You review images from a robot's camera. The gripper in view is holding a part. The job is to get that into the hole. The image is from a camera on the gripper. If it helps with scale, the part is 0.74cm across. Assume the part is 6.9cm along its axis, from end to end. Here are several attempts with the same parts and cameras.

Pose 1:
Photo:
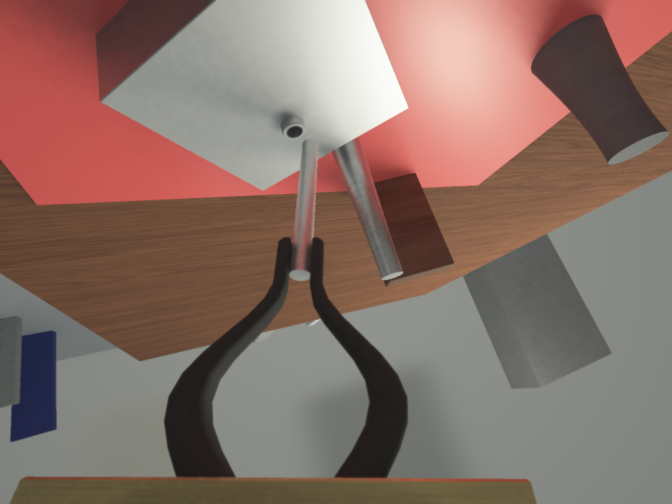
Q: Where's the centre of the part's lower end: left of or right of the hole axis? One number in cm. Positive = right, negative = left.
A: +0.51
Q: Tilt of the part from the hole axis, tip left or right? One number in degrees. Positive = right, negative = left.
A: +14
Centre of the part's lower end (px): (310, 145)

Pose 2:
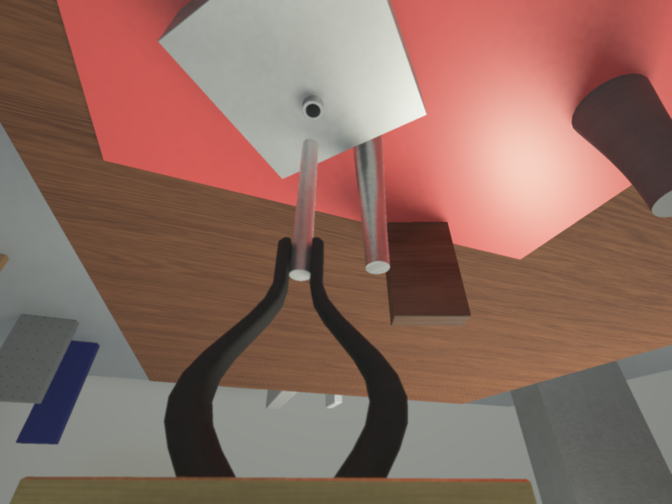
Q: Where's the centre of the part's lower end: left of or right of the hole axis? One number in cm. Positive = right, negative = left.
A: 0.00
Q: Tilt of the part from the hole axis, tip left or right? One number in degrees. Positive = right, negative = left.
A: 0
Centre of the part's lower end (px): (310, 145)

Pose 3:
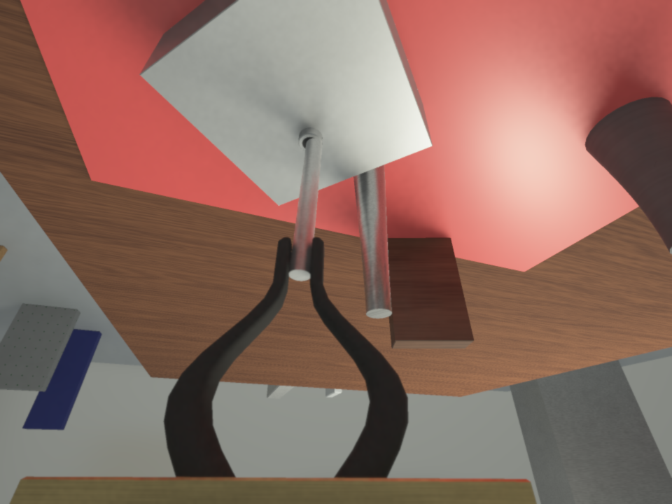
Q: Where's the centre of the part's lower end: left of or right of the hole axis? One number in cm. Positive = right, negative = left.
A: +0.18
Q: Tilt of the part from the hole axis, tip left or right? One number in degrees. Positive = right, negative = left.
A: +2
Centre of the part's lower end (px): (314, 145)

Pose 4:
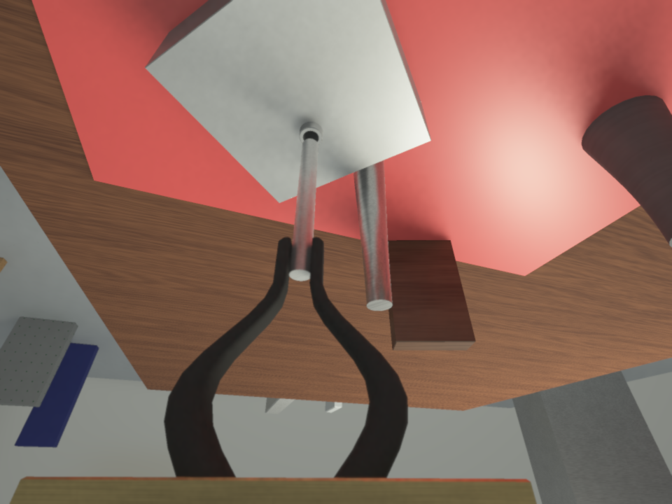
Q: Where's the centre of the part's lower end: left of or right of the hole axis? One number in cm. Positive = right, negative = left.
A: 0.00
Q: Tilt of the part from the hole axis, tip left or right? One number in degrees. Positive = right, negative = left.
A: 0
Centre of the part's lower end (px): (310, 145)

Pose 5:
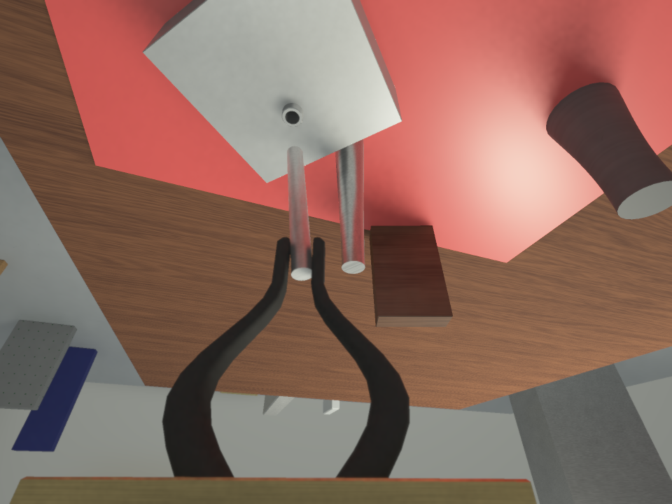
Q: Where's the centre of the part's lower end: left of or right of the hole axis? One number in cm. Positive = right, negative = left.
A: +0.35
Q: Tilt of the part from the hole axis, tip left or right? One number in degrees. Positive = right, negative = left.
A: -6
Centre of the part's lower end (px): (294, 153)

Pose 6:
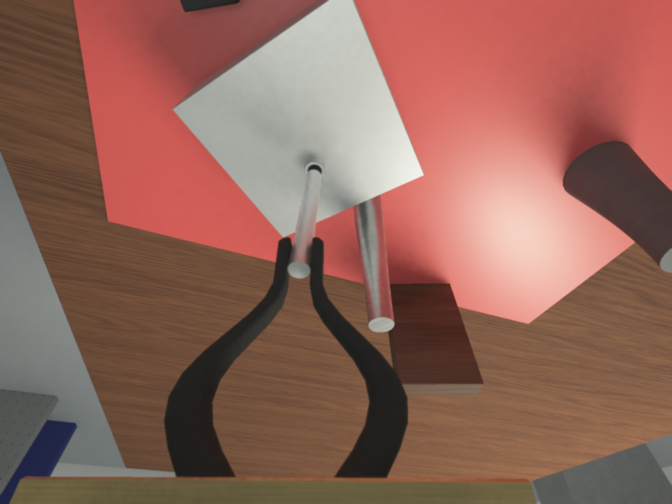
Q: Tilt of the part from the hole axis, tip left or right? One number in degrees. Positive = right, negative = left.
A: +1
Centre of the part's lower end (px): (313, 176)

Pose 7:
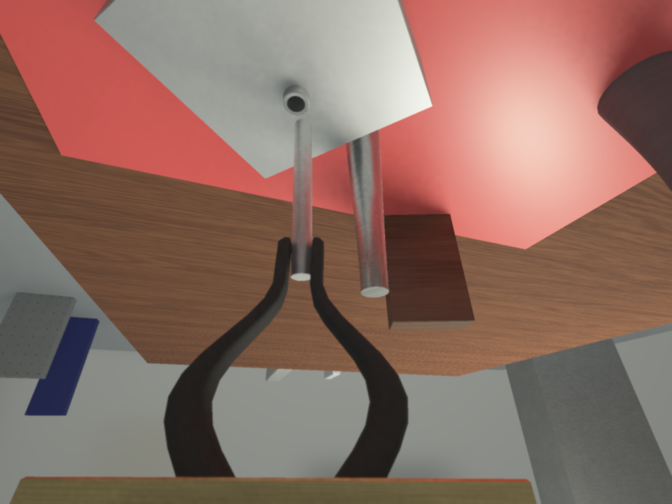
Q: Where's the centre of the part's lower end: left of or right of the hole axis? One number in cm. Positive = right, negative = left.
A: +0.36
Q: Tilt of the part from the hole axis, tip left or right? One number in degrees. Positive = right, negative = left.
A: -2
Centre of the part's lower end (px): (303, 125)

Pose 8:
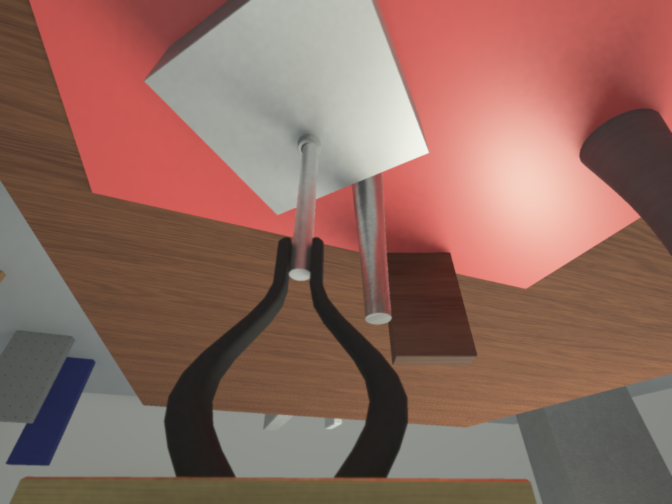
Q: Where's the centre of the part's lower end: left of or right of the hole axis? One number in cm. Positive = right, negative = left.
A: +0.08
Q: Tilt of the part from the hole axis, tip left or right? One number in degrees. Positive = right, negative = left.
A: 0
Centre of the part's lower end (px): (310, 149)
